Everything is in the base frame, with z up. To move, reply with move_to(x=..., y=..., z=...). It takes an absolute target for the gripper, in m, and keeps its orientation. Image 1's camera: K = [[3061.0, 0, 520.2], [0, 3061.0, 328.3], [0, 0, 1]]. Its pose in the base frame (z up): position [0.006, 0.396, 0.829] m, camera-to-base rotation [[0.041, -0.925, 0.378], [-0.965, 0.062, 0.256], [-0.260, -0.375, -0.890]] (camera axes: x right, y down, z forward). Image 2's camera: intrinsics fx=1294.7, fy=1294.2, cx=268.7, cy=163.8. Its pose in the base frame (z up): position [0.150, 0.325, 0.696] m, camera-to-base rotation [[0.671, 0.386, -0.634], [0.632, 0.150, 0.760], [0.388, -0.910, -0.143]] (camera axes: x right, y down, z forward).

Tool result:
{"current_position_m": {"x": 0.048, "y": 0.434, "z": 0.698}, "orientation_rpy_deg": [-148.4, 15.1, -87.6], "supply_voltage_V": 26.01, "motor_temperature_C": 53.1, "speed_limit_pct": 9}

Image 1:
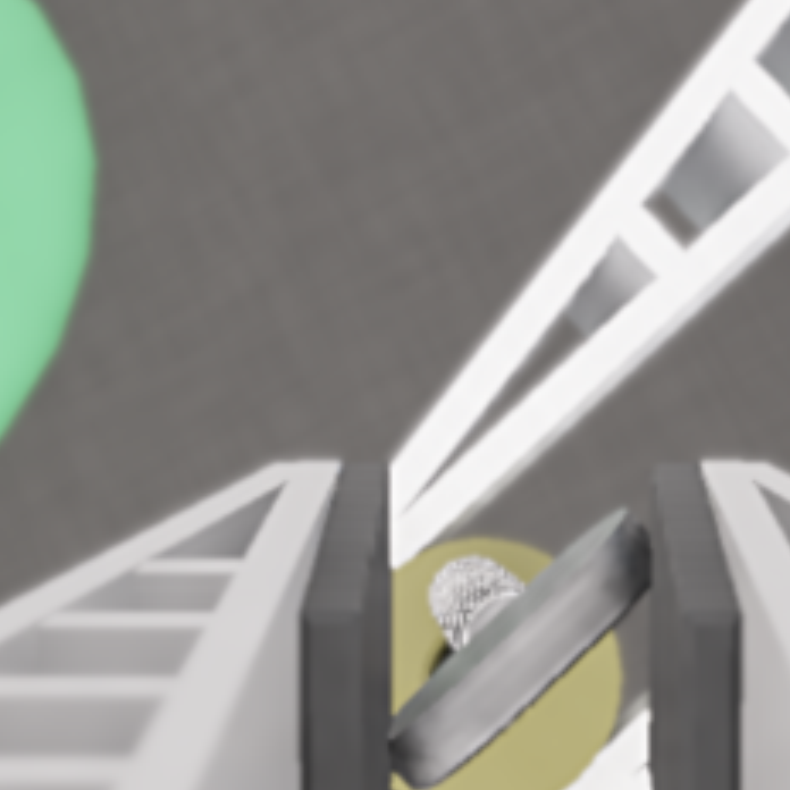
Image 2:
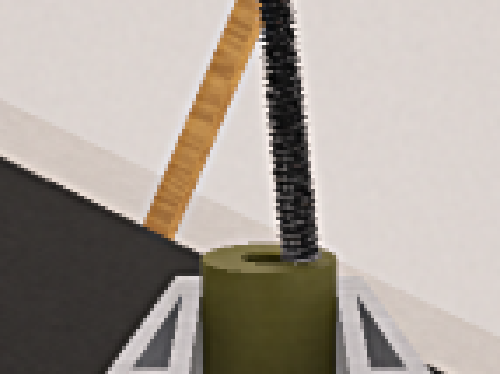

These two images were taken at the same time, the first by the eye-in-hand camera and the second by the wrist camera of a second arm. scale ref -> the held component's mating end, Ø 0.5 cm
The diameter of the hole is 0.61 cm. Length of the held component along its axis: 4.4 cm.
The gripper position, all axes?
{"x": 0.048, "y": 0.434, "z": 0.698}
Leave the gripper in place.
move_to(x=0.048, y=0.434, z=0.698)
